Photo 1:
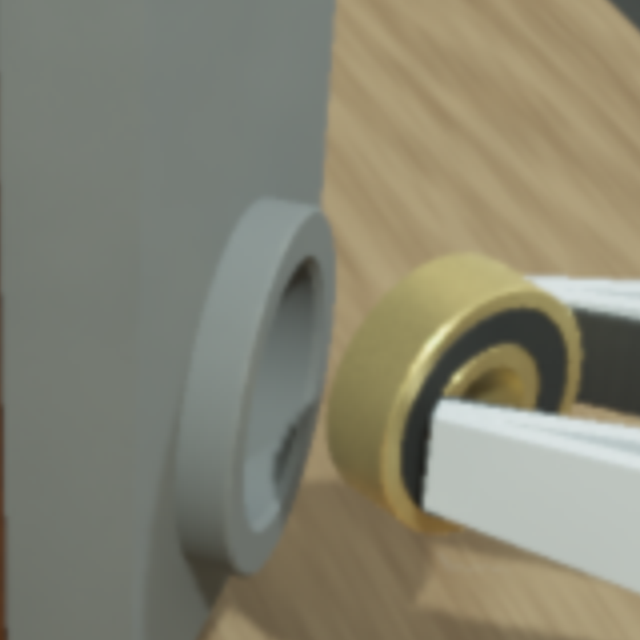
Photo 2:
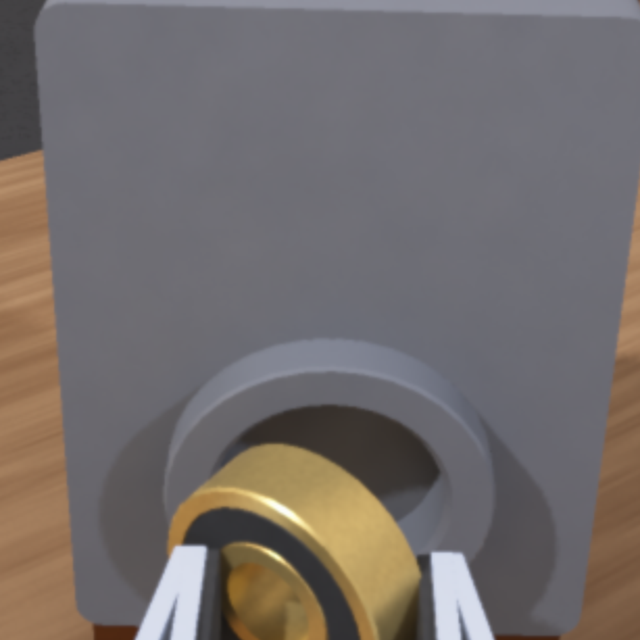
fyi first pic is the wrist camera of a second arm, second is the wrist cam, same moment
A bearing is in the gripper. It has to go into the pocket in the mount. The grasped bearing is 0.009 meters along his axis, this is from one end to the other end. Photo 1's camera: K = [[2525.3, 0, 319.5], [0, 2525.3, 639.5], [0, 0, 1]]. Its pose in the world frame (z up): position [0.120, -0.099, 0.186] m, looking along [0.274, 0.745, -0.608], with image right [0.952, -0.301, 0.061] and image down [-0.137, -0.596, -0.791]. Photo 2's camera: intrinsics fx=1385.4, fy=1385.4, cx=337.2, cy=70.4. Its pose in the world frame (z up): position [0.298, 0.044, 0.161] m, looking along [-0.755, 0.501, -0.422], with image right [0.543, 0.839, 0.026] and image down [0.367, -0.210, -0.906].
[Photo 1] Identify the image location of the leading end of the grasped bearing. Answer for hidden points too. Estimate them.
[427, 377]

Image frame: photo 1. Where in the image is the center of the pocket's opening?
[285, 394]

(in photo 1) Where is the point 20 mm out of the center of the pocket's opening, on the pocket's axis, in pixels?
[471, 432]

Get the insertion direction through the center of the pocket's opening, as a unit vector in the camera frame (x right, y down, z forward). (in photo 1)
[-0.96, -0.21, 0.18]

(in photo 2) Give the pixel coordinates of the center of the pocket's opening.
[329, 504]

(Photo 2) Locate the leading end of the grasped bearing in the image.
[316, 558]

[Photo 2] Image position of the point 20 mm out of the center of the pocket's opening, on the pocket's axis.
[326, 638]

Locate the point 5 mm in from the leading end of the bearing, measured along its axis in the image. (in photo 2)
[288, 586]

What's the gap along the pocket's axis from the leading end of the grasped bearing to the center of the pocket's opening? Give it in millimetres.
15.1 mm

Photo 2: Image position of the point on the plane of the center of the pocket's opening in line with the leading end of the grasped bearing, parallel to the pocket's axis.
[319, 462]

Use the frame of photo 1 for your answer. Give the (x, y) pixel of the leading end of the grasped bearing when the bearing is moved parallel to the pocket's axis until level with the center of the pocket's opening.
[285, 349]

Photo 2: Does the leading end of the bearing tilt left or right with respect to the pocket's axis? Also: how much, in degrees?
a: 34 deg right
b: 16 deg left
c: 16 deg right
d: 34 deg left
a

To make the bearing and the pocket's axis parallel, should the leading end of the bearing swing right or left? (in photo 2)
left

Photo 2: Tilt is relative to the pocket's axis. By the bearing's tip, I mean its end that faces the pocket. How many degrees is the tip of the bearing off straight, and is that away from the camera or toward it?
2°, away from the camera

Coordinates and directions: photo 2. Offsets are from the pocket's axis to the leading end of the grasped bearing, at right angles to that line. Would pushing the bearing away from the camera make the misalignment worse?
No

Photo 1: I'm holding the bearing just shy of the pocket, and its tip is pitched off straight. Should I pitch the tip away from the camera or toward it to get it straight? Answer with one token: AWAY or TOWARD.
TOWARD

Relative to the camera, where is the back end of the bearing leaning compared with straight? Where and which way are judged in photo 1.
Toward the camera

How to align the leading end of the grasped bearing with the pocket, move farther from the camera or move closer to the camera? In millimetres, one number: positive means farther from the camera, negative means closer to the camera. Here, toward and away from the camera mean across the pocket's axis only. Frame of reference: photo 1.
4.5

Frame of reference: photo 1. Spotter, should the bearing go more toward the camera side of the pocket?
No
